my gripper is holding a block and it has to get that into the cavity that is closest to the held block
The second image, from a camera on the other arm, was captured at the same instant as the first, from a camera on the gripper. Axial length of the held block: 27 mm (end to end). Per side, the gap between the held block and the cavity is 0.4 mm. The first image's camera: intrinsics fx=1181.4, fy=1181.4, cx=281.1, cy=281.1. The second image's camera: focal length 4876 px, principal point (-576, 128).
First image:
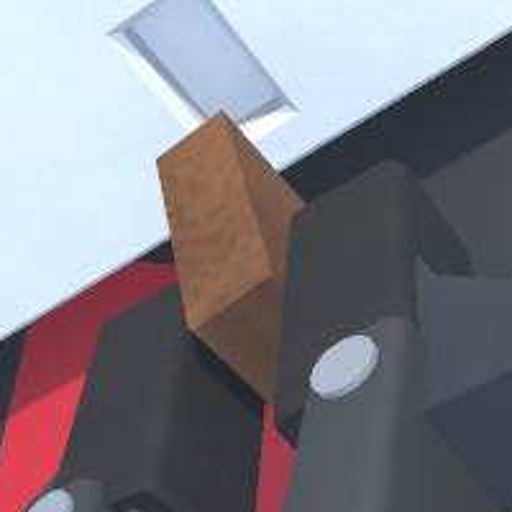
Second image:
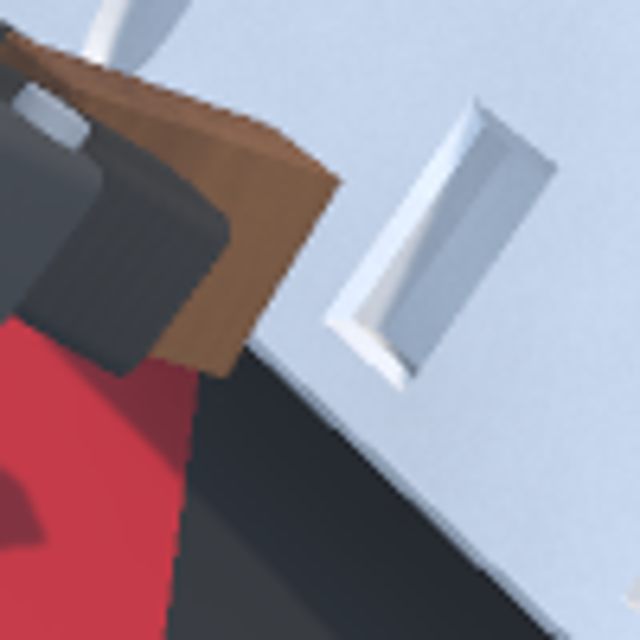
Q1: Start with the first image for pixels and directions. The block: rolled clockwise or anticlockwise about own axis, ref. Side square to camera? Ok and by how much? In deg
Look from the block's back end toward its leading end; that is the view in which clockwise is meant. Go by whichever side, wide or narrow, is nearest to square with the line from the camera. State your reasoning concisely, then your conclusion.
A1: Across its leading end, its midline runs from (206, 211) to (270, 163)
Square to the camera, that would run from (199, 199) to (277, 176)
So it's rolled about 23° anticlockwise
Answer: anticlockwise, 23°
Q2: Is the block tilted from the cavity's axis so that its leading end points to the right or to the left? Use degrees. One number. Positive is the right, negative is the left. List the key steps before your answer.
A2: Leading end at (238, 187)
20 mm back along its center line: (274, 309)
If it were straight, that would be at (232, 317)
The difference has a component of 41.0 px to the right
At about 12.07 px/mm, that's 41.0 / 12.07 = 3.4 mm
Its back end leans asin(3.4 / 20) = 10° that way, so its leading end points to the left
Answer: -10
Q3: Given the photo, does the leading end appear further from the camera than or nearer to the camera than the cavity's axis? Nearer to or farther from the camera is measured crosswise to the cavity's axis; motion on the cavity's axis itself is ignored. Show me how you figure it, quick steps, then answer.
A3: The first image: leading end at (238, 187), cavity at (204, 74)
The second image: leading end at (250, 251), cavity at (438, 245)
Let g be the gap along the axis, d the offset away from the first image's camera, and s the offset to the right in the first image
s ≈ 4.2 mm
In the first image it looks 10.3 mm out along the axis: 0.46 g + 0.89 d - 0.03 s = 10.3
In the second image it looks 10.8 mm out along the axis: 0.74 g + 0.51 d - 0.43 s = 10.8
Solving: g = 13.9 mm, d = 4.5 mm
Answer: further
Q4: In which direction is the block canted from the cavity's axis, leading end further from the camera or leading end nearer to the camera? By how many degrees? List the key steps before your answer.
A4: If it were straight, the block would be seen about 33° from end-on
It's seen about 31° from end-on
Its back end leans 33 - 31 = 2° nearer to the camera, so its leading end points further from the camera
Answer: further, 2°
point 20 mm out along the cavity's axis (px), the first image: (194, 177)
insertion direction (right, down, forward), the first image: [-0.01, -0.60, 0.80]
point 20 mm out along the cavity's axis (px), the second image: (237, 140)
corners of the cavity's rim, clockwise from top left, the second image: (472, 119), (540, 174), (404, 372), (340, 313)
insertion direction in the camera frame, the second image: [0.78, 0.36, 0.51]
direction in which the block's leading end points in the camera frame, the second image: [0.75, 0.22, 0.62]
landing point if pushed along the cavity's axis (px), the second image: (388, 320)
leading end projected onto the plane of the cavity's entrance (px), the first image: (241, 117)
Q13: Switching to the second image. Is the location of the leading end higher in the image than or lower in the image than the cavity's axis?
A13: lower
